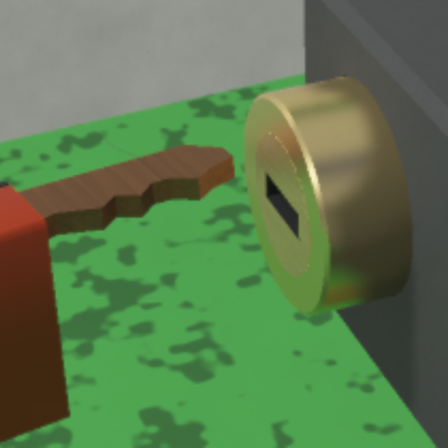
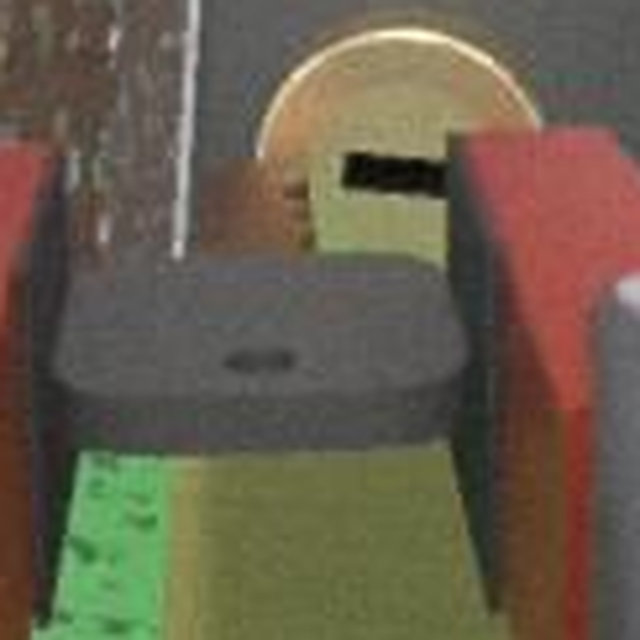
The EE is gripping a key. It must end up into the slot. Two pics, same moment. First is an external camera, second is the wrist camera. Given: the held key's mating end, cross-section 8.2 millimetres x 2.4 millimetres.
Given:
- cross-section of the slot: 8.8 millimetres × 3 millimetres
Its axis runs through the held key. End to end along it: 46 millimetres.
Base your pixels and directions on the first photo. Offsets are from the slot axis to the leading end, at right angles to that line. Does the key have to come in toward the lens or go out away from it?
in
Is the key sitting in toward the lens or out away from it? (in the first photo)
out
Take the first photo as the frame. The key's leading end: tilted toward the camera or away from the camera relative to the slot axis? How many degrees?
5° away
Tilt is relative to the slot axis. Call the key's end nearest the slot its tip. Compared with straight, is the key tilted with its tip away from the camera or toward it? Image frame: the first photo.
It's tilted with its tip away from the camera.
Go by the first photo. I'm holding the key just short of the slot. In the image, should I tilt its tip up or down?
Down
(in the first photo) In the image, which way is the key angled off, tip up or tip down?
Tip up
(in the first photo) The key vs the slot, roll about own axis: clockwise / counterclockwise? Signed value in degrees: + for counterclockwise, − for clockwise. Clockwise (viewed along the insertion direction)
6
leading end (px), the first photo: (228, 162)
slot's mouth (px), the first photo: (282, 205)
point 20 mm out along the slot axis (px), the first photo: (84, 250)
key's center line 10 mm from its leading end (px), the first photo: (138, 188)
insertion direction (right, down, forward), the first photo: [0.93, -0.19, 0.31]
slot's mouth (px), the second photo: (401, 175)
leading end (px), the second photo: (255, 176)
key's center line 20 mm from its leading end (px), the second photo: (258, 264)
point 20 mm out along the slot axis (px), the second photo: (391, 259)
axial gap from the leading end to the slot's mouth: 1.6 mm
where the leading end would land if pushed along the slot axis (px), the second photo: (257, 170)
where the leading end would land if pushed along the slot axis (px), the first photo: (243, 159)
